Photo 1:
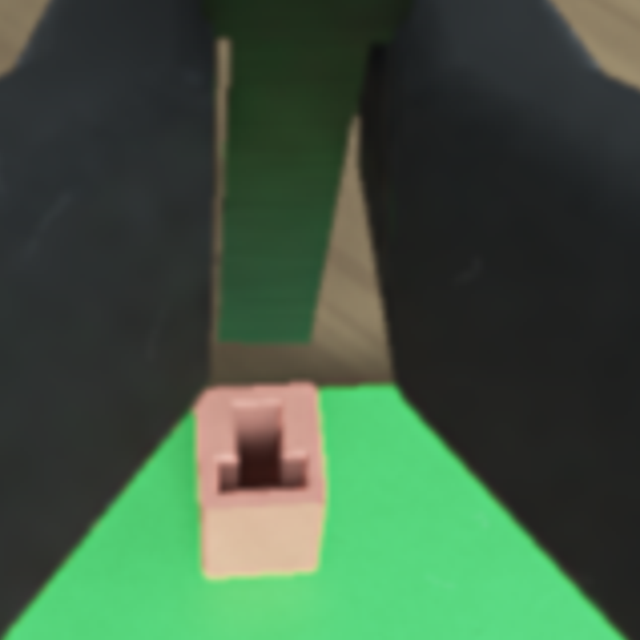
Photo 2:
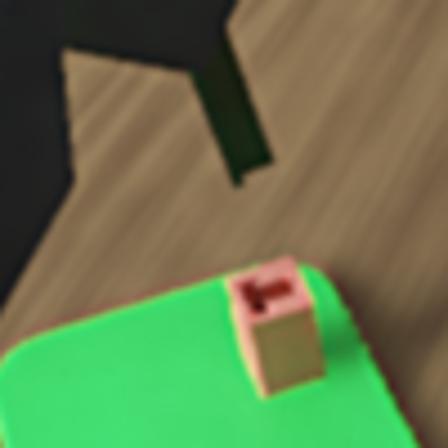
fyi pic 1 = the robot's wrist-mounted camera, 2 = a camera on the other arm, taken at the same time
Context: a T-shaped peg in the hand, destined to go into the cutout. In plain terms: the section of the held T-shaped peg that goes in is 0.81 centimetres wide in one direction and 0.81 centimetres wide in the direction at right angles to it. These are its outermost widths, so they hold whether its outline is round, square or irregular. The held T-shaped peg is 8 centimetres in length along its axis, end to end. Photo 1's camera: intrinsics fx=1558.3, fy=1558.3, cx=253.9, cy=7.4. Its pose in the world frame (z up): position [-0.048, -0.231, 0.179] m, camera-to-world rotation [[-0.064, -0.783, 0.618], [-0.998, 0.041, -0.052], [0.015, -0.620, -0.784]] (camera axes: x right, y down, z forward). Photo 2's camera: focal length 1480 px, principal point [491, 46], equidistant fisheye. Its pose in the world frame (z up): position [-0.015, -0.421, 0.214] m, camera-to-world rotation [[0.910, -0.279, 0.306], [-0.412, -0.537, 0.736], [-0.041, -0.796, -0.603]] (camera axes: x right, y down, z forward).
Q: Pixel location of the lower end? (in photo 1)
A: [264, 299]

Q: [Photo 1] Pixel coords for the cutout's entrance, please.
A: [259, 445]

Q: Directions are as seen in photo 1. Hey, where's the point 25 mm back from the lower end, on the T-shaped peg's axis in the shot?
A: [276, 182]

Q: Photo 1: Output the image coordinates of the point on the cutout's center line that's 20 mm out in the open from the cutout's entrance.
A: [263, 358]

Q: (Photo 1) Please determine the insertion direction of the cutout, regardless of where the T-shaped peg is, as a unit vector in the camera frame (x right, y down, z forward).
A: [-0.02, 0.62, 0.78]

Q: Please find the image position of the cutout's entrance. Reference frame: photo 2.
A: [269, 290]

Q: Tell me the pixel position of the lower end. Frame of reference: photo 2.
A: [251, 165]

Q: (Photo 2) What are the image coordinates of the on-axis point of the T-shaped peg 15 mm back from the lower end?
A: [226, 99]

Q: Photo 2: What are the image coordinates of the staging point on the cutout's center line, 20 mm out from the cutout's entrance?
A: [252, 209]

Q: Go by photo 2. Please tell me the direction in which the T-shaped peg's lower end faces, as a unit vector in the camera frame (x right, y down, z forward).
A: [0.16, 0.75, 0.65]

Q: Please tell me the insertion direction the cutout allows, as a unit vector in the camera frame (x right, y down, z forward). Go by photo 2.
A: [0.04, 0.80, 0.60]

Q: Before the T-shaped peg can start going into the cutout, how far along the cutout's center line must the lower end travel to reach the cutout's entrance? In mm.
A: 29.4 mm

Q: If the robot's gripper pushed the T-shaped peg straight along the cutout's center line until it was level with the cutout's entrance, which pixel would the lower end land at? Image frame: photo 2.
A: [275, 288]

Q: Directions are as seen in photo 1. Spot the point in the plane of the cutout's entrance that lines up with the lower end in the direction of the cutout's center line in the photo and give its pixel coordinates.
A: [258, 434]

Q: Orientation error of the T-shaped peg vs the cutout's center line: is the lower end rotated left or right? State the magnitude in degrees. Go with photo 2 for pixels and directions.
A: 8° right

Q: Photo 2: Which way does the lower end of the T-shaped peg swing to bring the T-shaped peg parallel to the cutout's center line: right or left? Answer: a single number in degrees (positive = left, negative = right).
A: +8

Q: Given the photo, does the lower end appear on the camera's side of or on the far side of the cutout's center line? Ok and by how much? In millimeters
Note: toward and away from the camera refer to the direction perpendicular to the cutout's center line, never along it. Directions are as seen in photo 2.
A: 0.3 mm to the far side

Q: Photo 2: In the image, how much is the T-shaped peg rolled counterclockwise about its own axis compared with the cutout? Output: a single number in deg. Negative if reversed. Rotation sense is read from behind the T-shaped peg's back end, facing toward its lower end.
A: -4
